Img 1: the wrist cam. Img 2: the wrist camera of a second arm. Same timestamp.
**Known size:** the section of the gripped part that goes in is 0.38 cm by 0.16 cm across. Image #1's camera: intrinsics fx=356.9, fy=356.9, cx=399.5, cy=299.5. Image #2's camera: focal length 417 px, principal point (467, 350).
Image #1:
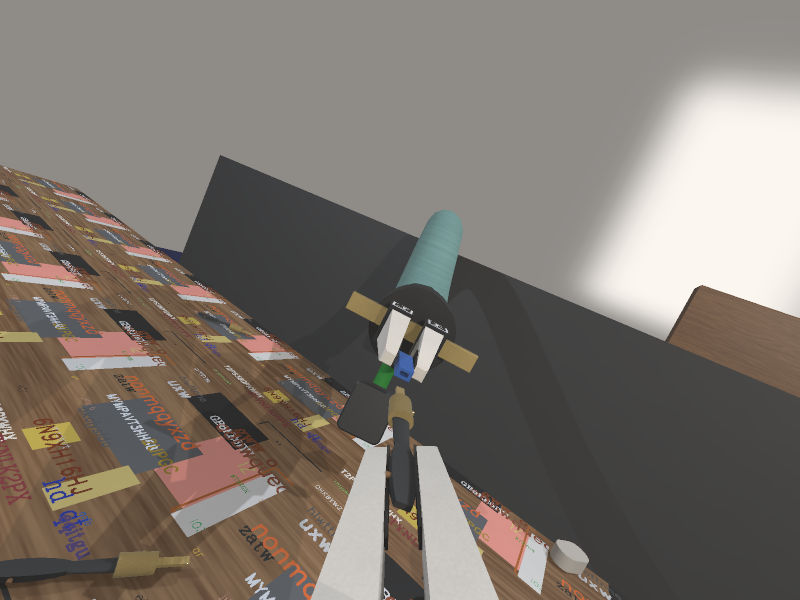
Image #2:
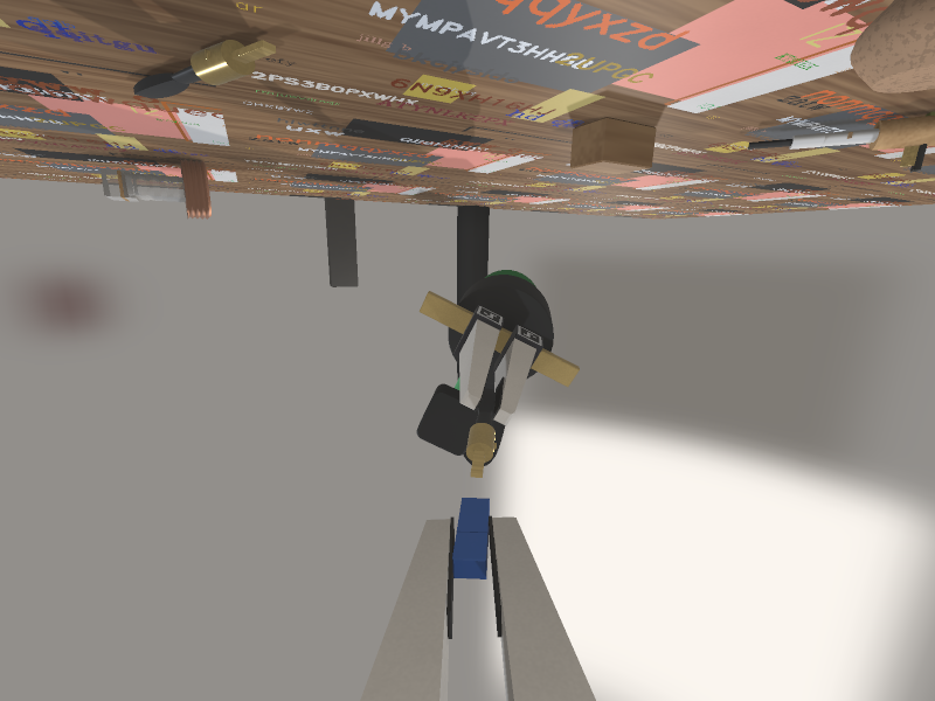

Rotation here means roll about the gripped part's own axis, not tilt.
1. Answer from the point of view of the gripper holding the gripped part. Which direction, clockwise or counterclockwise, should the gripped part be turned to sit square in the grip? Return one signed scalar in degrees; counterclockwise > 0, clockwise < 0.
24
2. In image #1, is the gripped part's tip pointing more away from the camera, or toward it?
away
